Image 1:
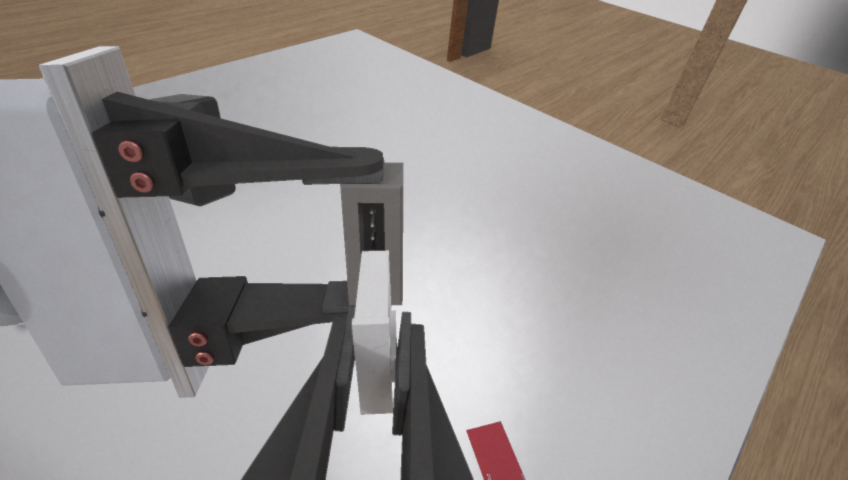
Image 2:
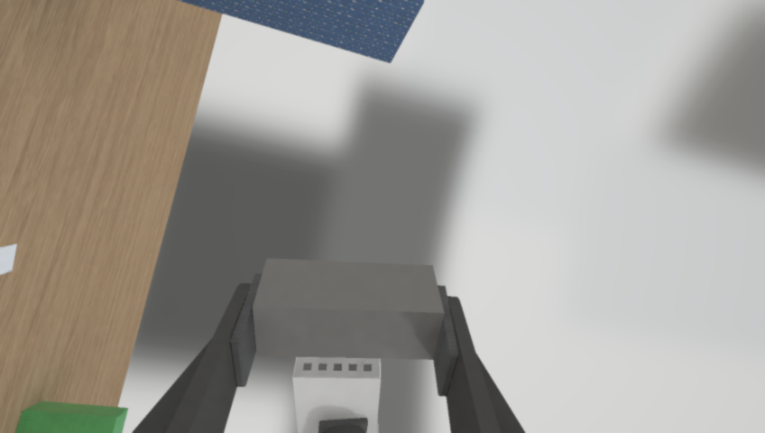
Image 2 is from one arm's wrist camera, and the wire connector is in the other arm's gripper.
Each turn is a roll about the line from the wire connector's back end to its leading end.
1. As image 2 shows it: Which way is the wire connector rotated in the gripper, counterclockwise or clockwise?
clockwise
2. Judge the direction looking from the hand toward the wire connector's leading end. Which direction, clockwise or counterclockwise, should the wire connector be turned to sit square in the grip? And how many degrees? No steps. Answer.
clockwise, 7°
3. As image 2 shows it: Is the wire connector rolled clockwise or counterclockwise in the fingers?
clockwise
